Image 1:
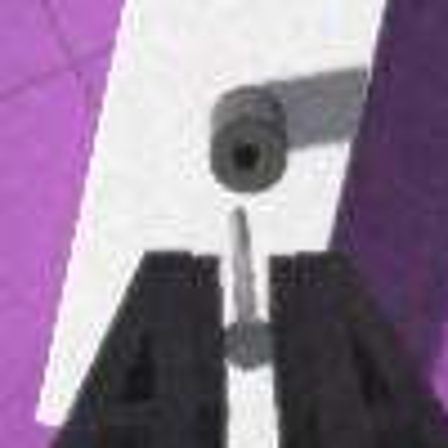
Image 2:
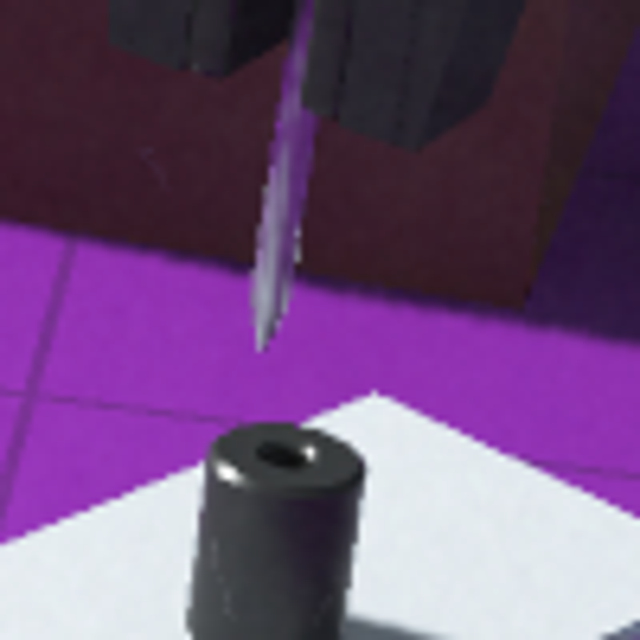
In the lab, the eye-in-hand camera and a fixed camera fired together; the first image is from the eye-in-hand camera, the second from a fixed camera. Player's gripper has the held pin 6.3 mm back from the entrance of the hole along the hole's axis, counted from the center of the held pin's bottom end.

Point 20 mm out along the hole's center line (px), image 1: [250, 243]
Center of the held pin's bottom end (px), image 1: [237, 205]
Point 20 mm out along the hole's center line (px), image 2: [337, 90]
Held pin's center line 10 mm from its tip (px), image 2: [289, 171]
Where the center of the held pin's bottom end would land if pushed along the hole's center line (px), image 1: [237, 180]
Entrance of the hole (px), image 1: [248, 158]

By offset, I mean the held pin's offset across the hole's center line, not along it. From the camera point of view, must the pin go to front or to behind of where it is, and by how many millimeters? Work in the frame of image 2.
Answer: To behind, 2 mm

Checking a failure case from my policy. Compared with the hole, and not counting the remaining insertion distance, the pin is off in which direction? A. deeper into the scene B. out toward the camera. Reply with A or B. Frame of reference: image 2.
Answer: B
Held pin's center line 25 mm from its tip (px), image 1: [248, 335]
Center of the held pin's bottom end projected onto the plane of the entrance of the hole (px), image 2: [246, 463]
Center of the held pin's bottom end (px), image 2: [261, 351]
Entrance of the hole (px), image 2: [287, 454]

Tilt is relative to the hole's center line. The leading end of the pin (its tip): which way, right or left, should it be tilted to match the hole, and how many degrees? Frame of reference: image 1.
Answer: Right, 2°

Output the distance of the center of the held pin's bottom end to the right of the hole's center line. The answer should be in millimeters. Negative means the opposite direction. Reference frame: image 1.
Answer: -1
